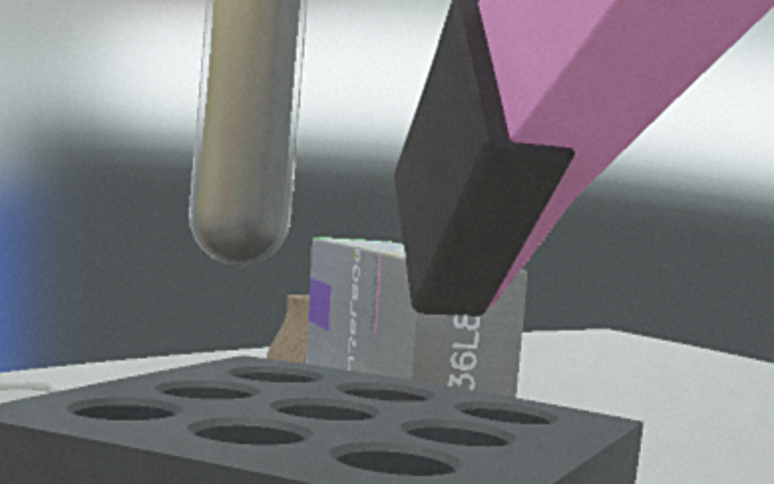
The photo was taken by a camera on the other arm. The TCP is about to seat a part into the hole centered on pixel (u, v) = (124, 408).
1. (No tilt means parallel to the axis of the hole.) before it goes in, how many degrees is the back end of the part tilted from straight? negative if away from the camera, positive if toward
-2°
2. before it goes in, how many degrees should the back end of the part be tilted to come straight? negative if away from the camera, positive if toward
+2°
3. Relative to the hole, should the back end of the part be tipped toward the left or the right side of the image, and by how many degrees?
Toward the left side, 3 degrees
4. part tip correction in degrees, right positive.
3
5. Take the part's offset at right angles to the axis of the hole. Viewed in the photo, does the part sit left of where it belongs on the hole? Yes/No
No
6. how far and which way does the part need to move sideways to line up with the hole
20 mm left
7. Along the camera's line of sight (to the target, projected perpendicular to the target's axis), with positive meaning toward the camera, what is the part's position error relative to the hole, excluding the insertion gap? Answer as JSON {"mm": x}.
{"mm": 12}
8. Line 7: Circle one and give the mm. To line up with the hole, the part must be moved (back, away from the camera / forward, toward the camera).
Back, away from the camera, 12 mm
